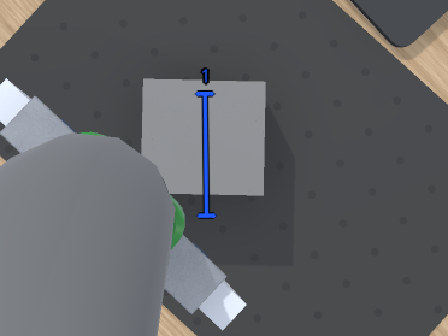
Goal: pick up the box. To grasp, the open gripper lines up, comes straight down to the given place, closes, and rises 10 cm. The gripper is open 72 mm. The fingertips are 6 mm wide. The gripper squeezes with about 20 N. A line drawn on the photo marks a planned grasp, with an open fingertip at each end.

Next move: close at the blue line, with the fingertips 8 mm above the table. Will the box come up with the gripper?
No.
